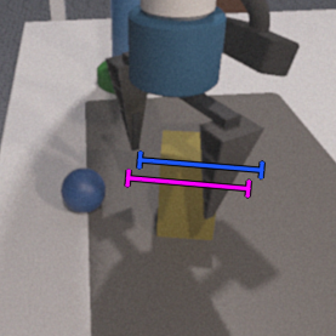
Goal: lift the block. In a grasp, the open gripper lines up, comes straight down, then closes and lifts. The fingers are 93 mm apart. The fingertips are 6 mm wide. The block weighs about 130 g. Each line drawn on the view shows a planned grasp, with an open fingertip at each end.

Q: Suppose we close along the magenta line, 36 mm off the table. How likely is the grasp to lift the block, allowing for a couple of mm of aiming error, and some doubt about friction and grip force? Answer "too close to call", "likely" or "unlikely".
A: likely
